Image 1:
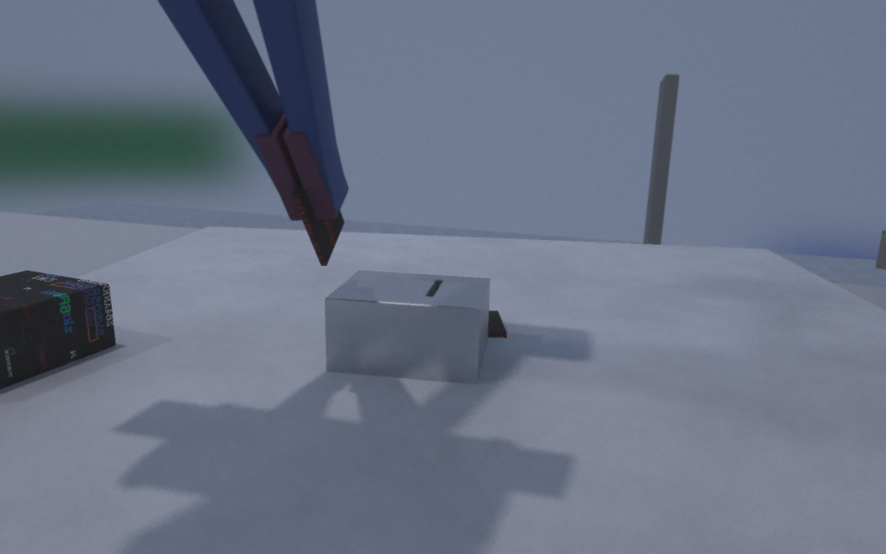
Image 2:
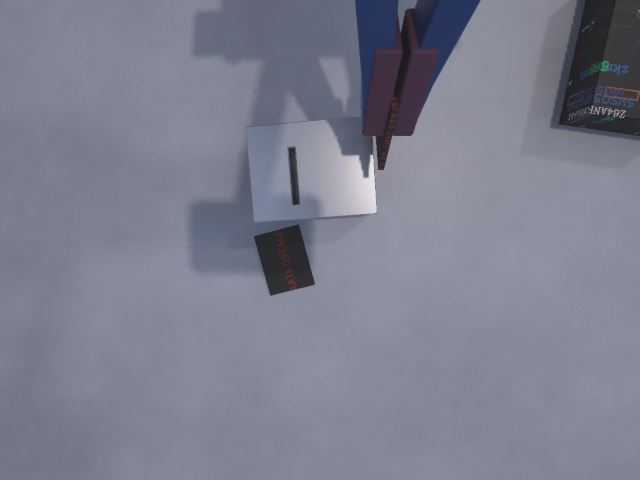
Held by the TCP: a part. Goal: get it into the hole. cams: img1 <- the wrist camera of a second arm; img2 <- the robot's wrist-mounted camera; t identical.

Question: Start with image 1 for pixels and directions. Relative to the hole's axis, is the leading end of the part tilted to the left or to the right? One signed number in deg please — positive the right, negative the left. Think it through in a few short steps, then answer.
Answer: Leading end at (333, 243)
10 mm back along its center line: (325, 222)
If it were straight, that would be at (332, 216)
The difference has a component of 6.6 px to the left
At about 2.8 px/mm, that's 6.6 / 2.8 = 2.4 mm
Its back end leans asin(2.4 / 10) = 14° that way, so its leading end points to the right
Answer: 14
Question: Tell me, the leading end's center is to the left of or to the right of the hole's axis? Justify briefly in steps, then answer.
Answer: Leading end at (333, 243), hole at (434, 287)
Gap along the axis ≈ 16.4 mm
Pushed straight in, it lands at (334, 286)
Its miss has a component of 100.1 px to the left
Scale that way ≈ 2.66 px/mm
Offset = 100.1 / 2.66 = 37.6 mm
Answer: Left
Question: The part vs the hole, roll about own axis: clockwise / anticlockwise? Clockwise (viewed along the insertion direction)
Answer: Clockwise
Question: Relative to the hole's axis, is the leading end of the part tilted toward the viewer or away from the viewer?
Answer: Away
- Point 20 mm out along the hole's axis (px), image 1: (435, 235)
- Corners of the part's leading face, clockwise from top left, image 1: (339, 222), (344, 222), (326, 266), (321, 266)
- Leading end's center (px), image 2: (378, 144)
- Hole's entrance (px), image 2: (293, 175)
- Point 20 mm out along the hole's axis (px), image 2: (285, 173)
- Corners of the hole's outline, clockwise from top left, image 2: (288, 147), (294, 147), (299, 203), (292, 204)
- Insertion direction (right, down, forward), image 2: [0.09, -0.08, 0.99]
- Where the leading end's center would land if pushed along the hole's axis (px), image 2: (376, 149)
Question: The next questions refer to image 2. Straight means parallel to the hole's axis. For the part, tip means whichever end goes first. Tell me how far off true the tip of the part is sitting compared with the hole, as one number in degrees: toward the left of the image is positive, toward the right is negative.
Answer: 5°
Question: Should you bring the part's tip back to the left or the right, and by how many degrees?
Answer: The right, 5°
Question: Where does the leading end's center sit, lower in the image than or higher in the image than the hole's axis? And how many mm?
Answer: 10.9 mm higher
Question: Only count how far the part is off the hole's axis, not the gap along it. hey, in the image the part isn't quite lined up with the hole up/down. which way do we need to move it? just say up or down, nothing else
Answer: down
